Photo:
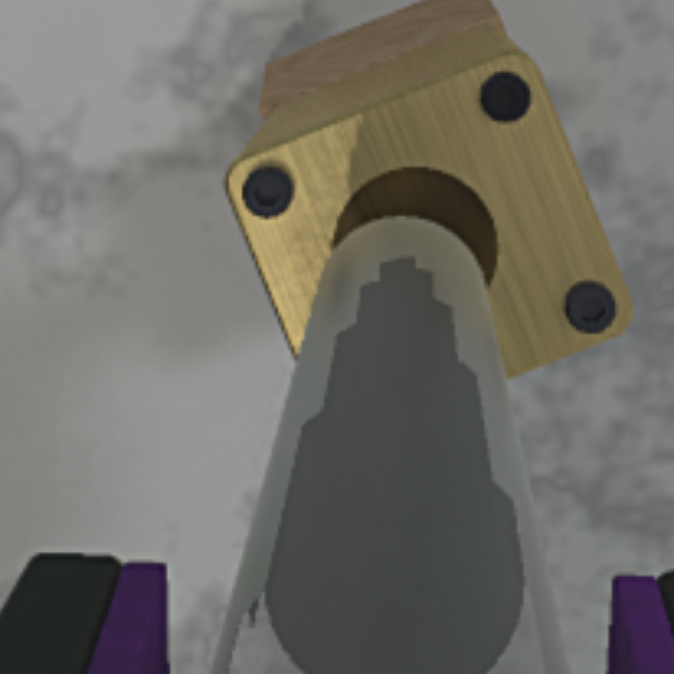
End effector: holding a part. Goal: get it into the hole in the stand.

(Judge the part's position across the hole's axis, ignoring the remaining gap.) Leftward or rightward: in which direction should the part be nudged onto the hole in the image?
Rightward
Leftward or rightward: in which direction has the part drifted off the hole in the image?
Leftward
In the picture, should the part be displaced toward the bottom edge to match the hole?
No
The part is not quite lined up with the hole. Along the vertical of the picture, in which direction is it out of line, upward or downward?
Downward
